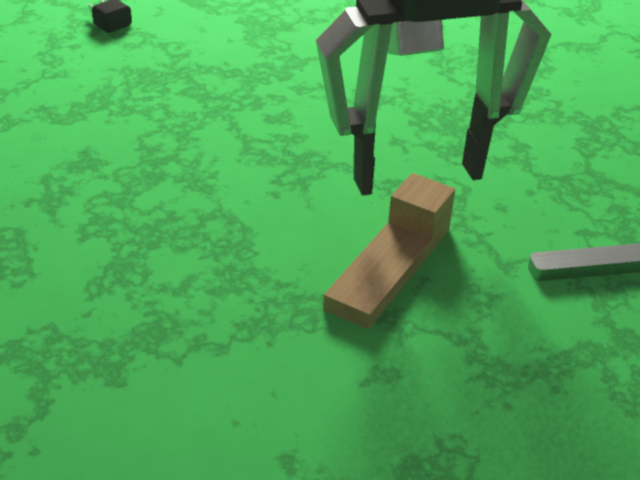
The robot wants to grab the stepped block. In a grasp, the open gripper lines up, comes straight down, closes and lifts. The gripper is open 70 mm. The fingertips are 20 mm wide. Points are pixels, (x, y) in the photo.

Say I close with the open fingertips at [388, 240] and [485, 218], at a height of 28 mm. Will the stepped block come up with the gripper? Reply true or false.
false
